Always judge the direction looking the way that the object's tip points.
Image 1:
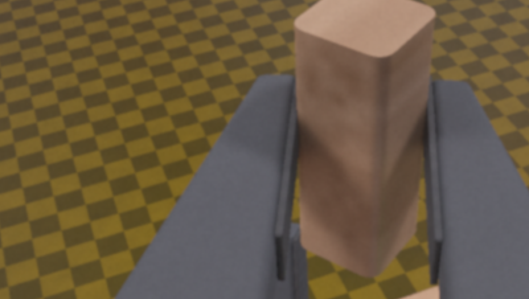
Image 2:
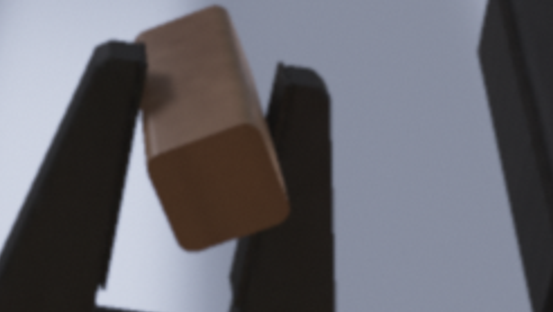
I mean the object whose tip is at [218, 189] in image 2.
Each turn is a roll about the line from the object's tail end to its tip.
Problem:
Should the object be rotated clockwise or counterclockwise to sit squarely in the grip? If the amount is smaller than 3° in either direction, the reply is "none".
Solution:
counterclockwise
